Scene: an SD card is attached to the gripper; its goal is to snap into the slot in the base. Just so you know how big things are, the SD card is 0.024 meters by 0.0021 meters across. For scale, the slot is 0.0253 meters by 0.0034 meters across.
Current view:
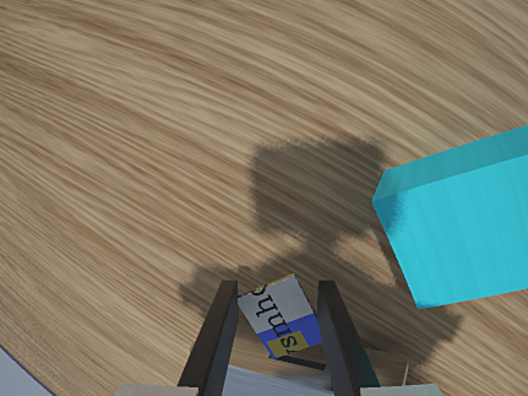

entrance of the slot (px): (296, 361)
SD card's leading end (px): (300, 348)
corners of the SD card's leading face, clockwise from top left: (273, 355), (327, 337), (328, 340), (273, 359)
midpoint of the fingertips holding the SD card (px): (277, 299)
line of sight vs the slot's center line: 40.4 degrees
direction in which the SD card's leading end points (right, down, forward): [0.44, 0.79, 0.42]
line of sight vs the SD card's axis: 53.6 degrees
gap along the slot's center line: 8.9 mm
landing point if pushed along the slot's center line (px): (302, 362)

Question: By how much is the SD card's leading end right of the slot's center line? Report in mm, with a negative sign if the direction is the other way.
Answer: 2.2

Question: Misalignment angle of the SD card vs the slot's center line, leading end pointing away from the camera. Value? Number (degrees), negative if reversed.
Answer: -9.4

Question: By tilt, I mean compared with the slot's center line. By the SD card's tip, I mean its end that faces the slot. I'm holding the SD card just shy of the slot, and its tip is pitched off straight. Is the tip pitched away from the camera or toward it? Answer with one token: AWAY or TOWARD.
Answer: TOWARD

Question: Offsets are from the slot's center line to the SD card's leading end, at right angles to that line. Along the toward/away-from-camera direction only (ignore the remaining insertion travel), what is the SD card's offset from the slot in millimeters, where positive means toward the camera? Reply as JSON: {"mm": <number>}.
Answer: {"mm": 1.2}

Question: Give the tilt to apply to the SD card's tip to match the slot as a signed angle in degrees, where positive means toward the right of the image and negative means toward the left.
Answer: -17.5°

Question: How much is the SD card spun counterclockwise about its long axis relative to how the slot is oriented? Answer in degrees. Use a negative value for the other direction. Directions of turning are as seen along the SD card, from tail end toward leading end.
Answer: 23.0
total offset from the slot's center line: 2.5 mm
